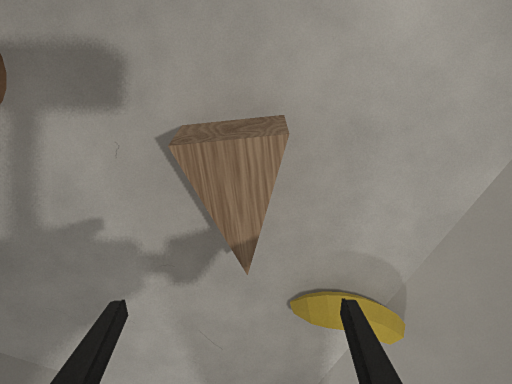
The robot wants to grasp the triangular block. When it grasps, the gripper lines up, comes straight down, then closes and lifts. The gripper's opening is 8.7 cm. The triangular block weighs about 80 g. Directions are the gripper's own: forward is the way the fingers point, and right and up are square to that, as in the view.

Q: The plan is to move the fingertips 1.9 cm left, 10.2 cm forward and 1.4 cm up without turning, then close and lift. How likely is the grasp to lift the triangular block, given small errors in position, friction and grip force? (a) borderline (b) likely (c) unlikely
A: b
